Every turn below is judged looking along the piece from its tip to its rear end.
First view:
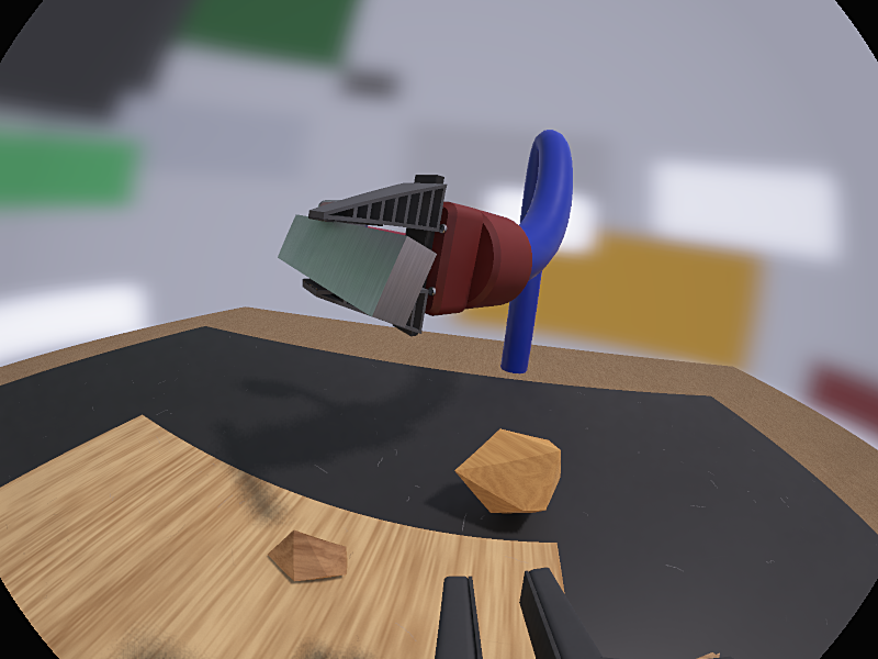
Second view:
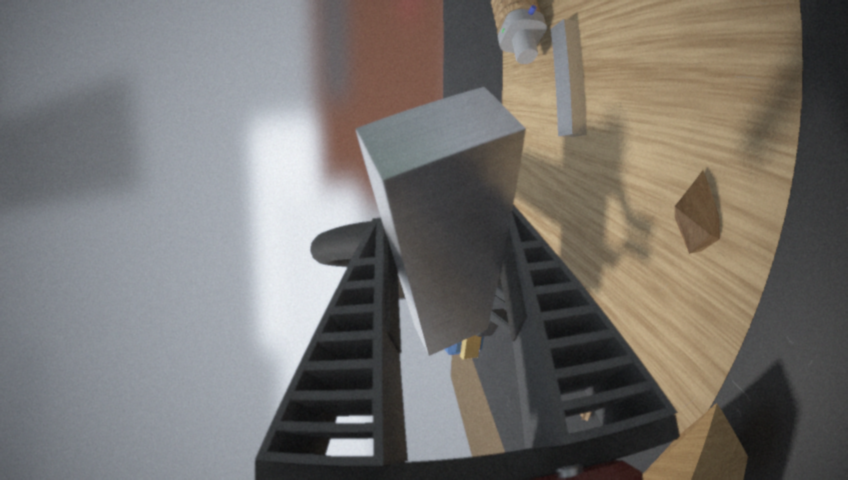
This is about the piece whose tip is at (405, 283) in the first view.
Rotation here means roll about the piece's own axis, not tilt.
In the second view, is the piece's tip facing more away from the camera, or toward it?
Away
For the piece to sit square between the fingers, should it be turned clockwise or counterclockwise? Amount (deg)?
20° counterclockwise
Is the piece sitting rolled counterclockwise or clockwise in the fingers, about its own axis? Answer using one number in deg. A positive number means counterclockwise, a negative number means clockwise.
-20
